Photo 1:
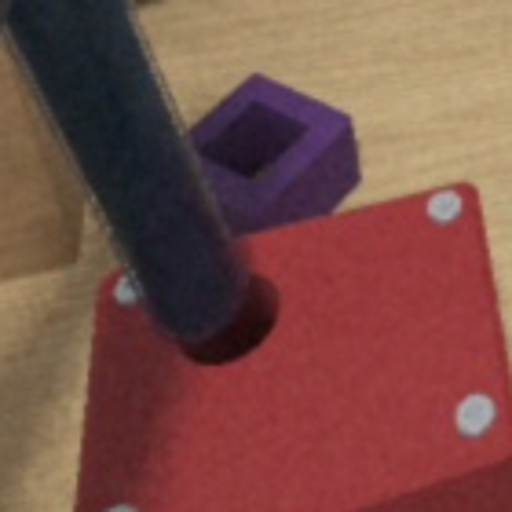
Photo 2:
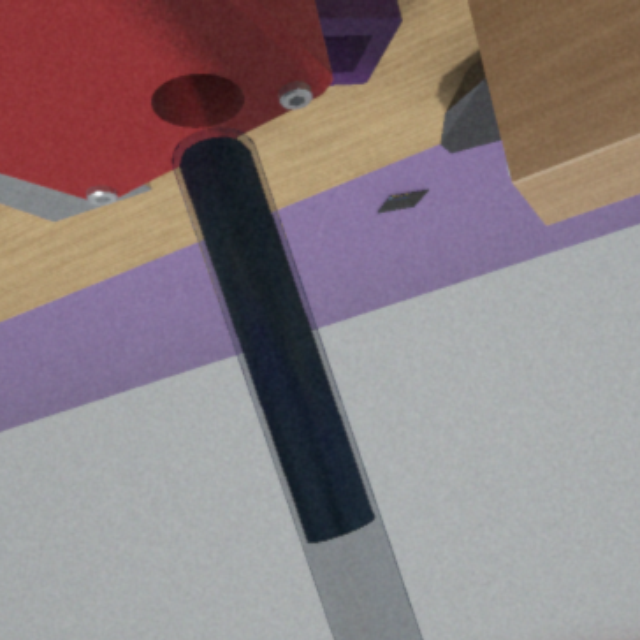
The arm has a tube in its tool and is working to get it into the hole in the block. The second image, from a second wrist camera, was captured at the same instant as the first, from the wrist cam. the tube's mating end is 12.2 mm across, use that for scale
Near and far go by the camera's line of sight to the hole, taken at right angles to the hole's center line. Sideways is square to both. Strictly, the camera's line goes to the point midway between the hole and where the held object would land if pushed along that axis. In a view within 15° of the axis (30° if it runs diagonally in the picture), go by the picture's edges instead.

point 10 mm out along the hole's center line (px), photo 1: x=216, y=276
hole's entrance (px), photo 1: x=228, y=317
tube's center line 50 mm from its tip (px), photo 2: x=324, y=479
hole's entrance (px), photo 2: x=199, y=102
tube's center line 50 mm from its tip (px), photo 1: x=80, y=44
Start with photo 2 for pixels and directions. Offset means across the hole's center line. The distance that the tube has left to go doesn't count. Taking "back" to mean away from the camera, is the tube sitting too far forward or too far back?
too far forward
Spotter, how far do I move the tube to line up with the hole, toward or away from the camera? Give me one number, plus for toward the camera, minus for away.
-3.1 mm
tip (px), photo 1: x=201, y=302
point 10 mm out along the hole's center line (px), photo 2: x=215, y=168
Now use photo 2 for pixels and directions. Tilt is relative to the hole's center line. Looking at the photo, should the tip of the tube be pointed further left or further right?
It should be pointed further right.
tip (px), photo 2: x=212, y=150
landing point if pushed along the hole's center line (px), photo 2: x=197, y=89
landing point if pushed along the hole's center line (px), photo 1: x=213, y=337
